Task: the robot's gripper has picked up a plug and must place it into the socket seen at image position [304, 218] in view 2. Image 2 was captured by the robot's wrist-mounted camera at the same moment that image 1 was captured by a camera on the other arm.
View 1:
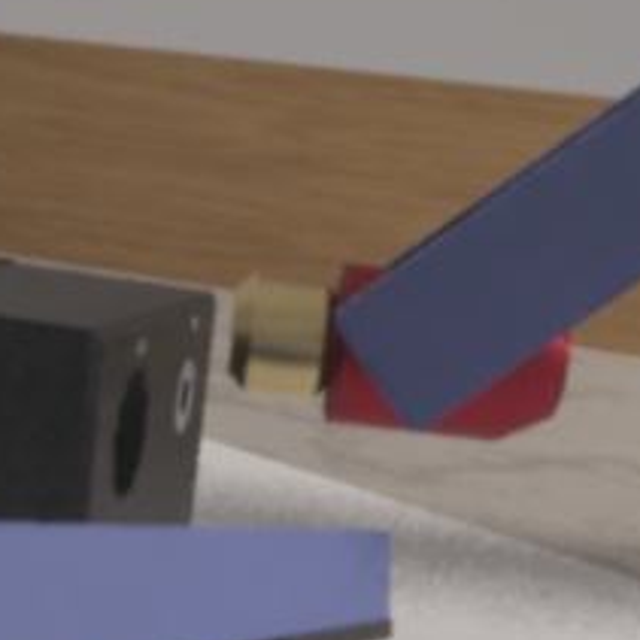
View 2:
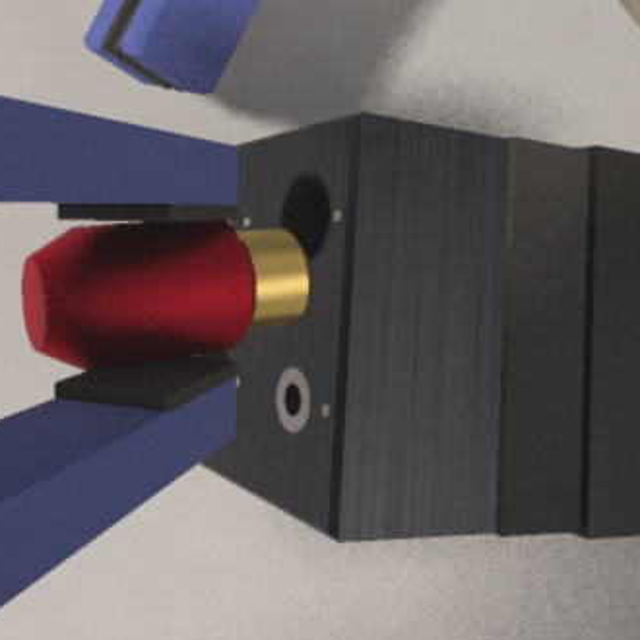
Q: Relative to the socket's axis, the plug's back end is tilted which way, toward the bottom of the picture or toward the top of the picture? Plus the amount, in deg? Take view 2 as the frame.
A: Down, 10°

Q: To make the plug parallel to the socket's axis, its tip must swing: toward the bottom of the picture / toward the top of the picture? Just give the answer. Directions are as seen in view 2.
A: Down

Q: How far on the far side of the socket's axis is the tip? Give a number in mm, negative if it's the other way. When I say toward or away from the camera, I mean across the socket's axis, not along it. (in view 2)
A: -14.3

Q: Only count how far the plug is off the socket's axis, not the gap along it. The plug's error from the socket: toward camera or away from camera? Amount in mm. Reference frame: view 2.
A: Toward camera, 14.3 mm.

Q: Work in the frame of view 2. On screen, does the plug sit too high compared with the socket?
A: No

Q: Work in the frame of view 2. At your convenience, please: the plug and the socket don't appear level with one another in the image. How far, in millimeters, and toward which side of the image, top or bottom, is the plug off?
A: Toward the bottom, 10.1 mm
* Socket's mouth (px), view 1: (131, 432)
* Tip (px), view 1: (232, 330)
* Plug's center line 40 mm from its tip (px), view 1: (523, 366)
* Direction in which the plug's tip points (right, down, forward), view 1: [-0.99, -0.11, -0.08]
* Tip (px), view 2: (293, 274)
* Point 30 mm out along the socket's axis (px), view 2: (156, 200)
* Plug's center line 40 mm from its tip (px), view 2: (61, 300)
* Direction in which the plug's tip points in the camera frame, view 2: [0.91, -0.06, 0.40]
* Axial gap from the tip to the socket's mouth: 9.8 mm
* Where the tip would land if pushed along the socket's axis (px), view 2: (342, 278)
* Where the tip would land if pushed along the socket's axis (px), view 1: (161, 319)
